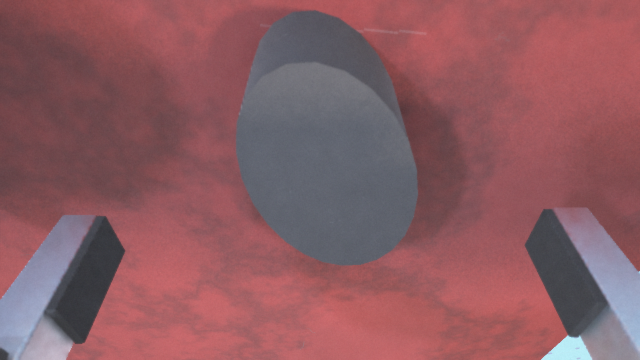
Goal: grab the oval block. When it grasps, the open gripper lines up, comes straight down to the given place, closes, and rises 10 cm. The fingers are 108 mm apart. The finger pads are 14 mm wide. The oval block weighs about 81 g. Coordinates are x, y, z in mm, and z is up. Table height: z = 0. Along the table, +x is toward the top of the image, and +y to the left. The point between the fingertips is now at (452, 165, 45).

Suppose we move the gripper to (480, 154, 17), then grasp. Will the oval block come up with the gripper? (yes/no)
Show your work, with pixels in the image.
Open fingertips: (163, 82) and (570, 75)
Their height above the table: 17 mm
Way in: clear.
The fingers overlap it by 15 mm from their tips.
Width at the pads: 38 mm
Once gripped, the pads press on it about 25° from head-on.
Weight: about 81 g
Center of mass: (330, 151), 25 mm horizontally from the middle of where it's gripped
The pads can hold that.
Answer: yes

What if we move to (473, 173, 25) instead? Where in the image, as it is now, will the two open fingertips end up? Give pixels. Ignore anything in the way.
(86, 123) and (498, 116)

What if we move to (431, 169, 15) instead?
(160, 206) and (466, 202)

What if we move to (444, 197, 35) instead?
(30, 224) and (398, 218)

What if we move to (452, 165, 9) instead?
(157, 148) and (488, 143)

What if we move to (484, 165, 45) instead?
(64, 135) and (587, 126)
